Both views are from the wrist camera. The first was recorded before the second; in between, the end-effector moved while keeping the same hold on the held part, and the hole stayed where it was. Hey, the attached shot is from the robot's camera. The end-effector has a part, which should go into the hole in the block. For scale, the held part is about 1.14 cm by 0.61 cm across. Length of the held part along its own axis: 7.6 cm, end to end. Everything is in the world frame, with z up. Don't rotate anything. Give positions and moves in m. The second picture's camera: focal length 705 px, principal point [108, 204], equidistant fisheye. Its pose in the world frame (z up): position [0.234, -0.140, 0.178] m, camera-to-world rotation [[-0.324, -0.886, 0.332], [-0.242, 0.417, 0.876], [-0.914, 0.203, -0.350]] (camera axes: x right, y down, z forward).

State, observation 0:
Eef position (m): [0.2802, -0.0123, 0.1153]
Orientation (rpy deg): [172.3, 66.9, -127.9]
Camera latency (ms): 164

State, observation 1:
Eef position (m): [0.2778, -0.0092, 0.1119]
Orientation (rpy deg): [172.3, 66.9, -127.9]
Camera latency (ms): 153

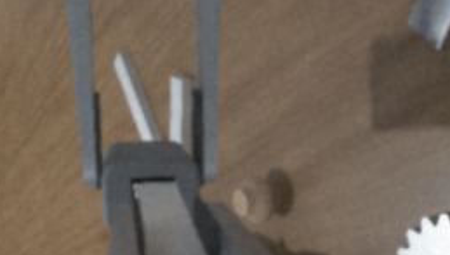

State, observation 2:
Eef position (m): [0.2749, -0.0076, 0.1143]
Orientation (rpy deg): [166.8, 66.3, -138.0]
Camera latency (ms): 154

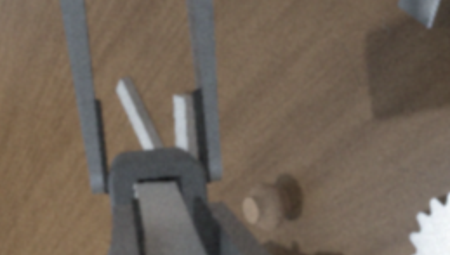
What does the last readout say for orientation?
[166.8, 66.3, -138.0]
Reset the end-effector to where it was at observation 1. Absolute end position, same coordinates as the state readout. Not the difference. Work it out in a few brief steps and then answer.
Now at [0.2749, -0.0076, 0.1143]
Move by [0.0029, -0.0016, -0.0024]
x: 0.2749 + 0.0029 = 0.2778
y: -0.0076 - 0.0016 = -0.0092
z: 0.1143 - 0.0024 = 0.1119
Answer: [0.2778, -0.0092, 0.1119]
